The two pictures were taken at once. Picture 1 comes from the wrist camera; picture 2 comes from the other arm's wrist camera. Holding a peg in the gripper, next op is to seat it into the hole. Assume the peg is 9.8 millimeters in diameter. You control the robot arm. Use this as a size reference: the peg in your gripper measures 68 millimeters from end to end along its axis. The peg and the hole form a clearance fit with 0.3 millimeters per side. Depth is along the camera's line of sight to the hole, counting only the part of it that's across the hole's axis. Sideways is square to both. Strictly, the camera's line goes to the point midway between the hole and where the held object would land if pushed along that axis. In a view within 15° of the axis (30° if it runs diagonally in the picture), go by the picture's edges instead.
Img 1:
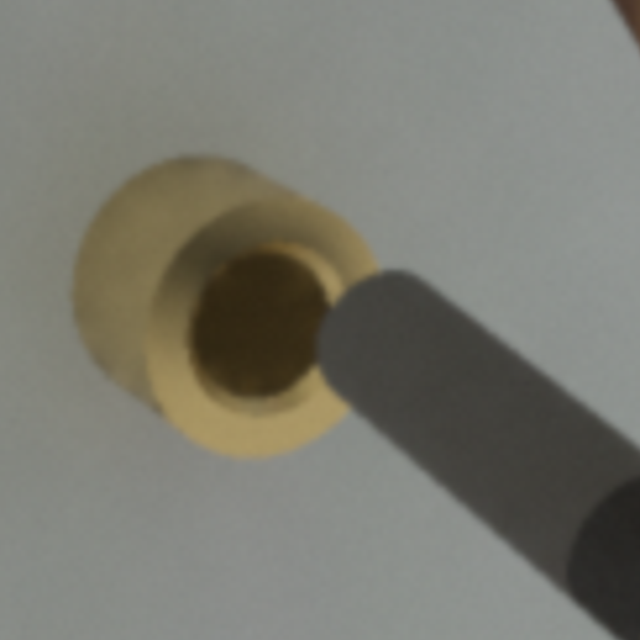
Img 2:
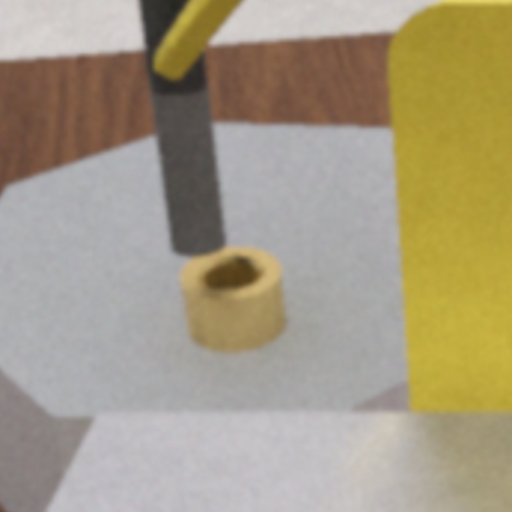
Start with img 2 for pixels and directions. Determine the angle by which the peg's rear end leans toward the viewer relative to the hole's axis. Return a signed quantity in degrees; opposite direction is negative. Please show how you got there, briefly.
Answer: Tip at (199, 246)
30 mm back along its center line: (178, 84)
If it were straight, that would be at (178, 92)
The difference has a component of 9.7 px away from the viewer
At about 2.5 px/mm, that's 9.7 / 2.5 = 3.9 mm
Its rear end leans asin(3.9 / 30) = 7° that way, so its tip points toward the viewer
So: -7
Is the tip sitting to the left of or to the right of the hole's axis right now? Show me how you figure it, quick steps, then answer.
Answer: Tip at (199, 246), hole at (230, 272)
Gap along the axis ≈ 6.3 mm
Pushed straight in, it lands at (203, 275)
Its miss has a component of 28.1 px to the left
Scale that way ≈ 5.61 px/mm
Offset = 28.1 / 5.61 = 5.0 mm
So: left
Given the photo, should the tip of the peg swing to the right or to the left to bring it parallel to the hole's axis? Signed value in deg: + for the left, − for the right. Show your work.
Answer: Tip at (199, 246)
30 mm back along its center line: (178, 84)
If it were straight, that would be at (178, 92)
The difference has a component of 1.8 px to the right
At about 6.1 px/mm, that's 1.8 / 6.1 = 0.3 mm
Its rear end leans asin(0.3 / 30) = 1° that way, so its tip points to the left
So: -1
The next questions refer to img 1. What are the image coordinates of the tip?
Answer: (380, 337)
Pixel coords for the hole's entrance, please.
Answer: (269, 330)
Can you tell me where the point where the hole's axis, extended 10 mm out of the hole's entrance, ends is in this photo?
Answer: (342, 376)
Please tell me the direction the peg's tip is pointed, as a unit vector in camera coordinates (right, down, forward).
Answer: [-0.60, -0.51, 0.61]
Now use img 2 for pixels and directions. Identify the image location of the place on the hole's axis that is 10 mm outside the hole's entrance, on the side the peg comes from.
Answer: (225, 225)
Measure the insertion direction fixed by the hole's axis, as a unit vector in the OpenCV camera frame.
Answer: [-0.03, 0.82, 0.58]
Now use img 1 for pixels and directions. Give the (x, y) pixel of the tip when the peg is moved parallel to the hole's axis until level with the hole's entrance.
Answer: (334, 310)
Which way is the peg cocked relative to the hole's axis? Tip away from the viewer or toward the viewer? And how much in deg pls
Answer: toward, 5 degrees
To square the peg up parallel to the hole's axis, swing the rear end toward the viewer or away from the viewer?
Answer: toward
